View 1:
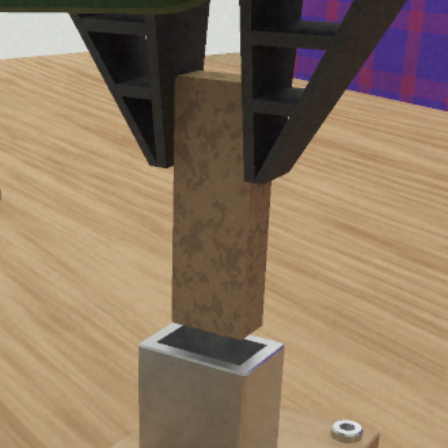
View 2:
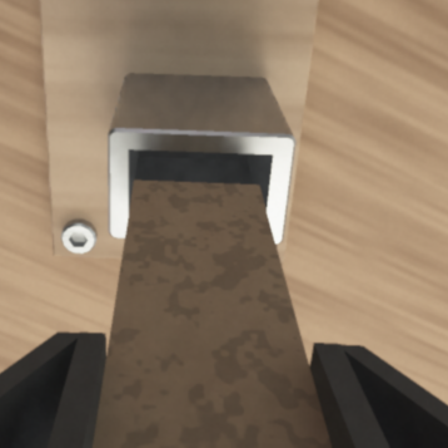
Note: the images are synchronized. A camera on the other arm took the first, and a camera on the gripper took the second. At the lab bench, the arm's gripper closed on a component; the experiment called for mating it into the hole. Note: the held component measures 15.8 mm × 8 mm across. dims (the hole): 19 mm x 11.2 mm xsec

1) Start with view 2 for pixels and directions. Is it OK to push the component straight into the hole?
Yes. It's lined up and straight, so slide it straight in.
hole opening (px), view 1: [211, 343]
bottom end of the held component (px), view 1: [216, 325]
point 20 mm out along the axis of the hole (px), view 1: [214, 246]
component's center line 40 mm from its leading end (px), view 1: [224, 115]
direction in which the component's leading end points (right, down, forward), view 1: [0.00, 0.89, 0.46]
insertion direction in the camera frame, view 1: [0.01, 0.89, 0.46]
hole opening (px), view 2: [198, 190]
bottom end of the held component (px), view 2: [194, 208]
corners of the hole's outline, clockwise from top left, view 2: [128, 149], [273, 154], [265, 228], [128, 223]
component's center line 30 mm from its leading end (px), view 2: [204, 391]
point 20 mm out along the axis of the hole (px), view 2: [204, 280]
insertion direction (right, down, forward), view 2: [0.04, -0.40, 0.92]
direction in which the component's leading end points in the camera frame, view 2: [0.04, -0.40, 0.92]
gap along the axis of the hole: 3.8 mm
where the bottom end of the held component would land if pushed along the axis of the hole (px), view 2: [194, 194]
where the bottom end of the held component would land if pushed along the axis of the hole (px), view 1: [215, 342]
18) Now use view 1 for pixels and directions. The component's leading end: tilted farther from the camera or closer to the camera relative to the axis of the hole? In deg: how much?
0°
